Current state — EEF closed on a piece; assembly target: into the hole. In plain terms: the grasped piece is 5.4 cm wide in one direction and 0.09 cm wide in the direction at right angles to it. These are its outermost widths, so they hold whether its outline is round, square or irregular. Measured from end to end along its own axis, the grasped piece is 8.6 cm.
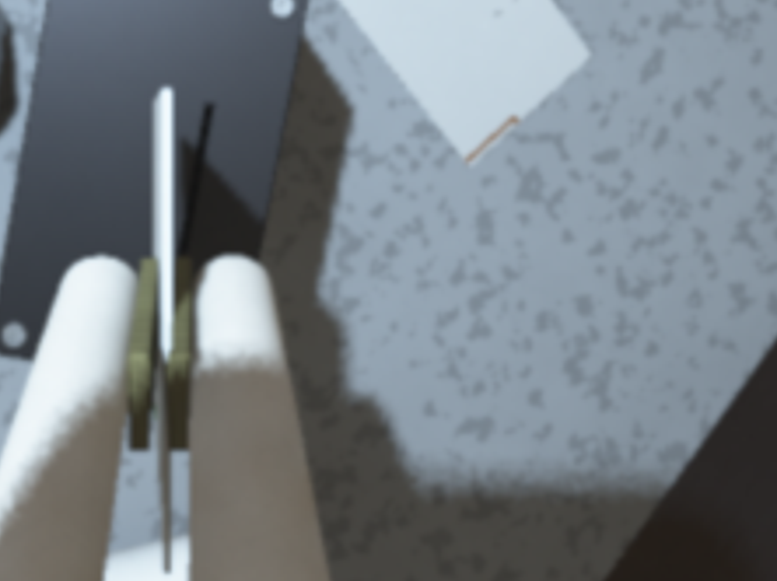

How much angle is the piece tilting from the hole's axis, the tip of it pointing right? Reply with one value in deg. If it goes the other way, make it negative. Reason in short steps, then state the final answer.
Tip at (155, 249)
50 mm back along its center line: (161, 285)
If it were straight, that would be at (148, 335)
The difference has a component of 12.9 px right
At about 7.02 px/mm, that's 12.9 / 7.02 = 1.8 mm
Its rear end leans asin(1.8 / 50) = 2° that way, so its tip points left
=> -2

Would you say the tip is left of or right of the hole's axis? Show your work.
Tip at (155, 249), hole at (186, 230)
Gap along the axis ≈ 29.5 mm
Pushed straight in, it lands at (158, 214)
Its miss has a component of 27.3 px left
Scale that way ≈ 4.75 px/mm
Offset = 27.3 / 4.75 = 5.7 mm
=> left

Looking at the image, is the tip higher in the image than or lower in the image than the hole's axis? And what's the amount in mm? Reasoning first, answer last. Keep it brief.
Tip at (155, 249), hole at (186, 230)
Gap along the axis ≈ 29.5 mm
Pushed straight in, it lands at (158, 214)
Its miss has a component of 16.3 px up in the image
Scale that way ≈ 4.67 px/mm
Offset = 16.3 / 4.67 = 3.5 mm
=> 3.5 mm higher

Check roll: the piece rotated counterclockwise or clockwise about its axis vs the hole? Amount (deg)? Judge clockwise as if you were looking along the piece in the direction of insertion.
10 degrees counterclockwise

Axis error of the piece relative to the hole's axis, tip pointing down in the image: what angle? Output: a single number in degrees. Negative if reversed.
8

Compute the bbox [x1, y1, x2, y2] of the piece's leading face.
[153, 111, 158, 389]

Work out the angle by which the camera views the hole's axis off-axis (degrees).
13

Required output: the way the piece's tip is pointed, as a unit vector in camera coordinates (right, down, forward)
[-0.10, 0.05, 0.99]

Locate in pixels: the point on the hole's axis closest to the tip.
(187, 267)
